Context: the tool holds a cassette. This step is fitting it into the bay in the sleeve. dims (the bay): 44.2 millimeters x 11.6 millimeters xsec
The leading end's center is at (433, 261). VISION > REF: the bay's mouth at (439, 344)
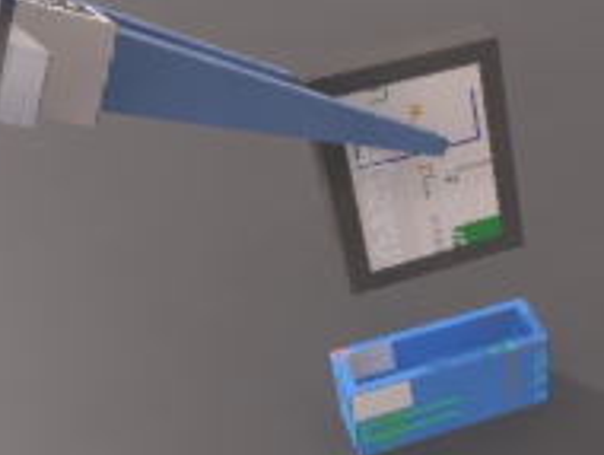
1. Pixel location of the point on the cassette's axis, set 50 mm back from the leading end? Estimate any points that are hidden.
(398, 61)
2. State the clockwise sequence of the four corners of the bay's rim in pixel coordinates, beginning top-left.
(343, 355), (516, 306), (534, 333), (356, 385)
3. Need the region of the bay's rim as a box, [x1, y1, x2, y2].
[343, 306, 534, 385]
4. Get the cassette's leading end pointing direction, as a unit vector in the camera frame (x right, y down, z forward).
[0.09, 0.85, 0.52]
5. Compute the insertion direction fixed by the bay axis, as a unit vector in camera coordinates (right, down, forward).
[0.01, 0.76, 0.64]
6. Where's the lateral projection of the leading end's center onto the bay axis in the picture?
(434, 299)
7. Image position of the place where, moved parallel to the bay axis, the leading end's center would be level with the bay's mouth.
(438, 305)
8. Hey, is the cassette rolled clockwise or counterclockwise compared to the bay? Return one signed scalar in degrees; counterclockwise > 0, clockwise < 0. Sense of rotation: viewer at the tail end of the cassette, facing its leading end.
2
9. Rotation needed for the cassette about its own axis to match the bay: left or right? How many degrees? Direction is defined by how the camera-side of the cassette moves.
Left, 2°
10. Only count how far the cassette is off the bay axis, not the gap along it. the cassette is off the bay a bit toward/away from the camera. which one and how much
away, 15 mm
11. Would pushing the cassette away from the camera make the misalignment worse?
Yes
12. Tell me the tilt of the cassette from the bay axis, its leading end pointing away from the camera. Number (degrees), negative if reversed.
-9
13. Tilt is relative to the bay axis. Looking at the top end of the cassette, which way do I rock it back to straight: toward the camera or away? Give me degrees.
Toward the camera, 9°
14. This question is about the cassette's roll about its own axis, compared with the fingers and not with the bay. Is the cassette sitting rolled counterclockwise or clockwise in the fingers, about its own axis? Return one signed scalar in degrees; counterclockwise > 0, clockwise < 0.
-10
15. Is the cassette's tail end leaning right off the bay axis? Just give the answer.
No
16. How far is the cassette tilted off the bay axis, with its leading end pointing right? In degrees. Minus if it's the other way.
3
